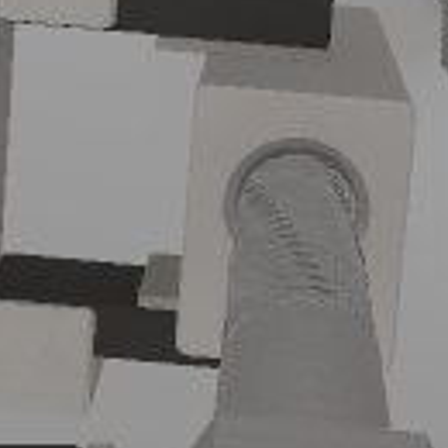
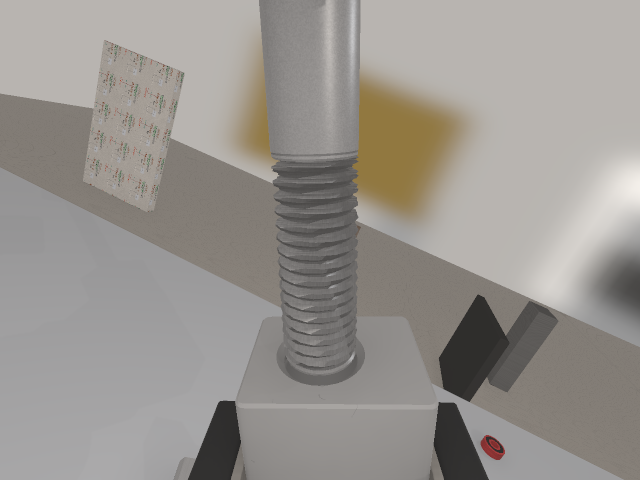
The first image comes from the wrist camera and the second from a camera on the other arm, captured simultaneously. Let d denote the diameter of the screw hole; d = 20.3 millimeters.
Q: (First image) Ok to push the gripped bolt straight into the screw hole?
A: Yes. It's lined up and straight, so push it straight in.
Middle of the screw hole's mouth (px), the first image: (296, 209)
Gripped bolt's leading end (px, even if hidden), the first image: (296, 209)
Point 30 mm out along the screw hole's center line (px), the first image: (297, 288)
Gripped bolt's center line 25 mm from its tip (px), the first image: (297, 273)
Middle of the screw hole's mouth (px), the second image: (320, 352)
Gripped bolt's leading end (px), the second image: (320, 352)
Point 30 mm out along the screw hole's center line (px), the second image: (317, 251)
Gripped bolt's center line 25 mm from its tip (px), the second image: (318, 269)
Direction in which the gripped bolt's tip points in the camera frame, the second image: [0.03, 0.94, 0.34]
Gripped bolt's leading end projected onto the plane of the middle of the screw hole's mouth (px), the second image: (320, 352)
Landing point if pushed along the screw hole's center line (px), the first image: (296, 209)
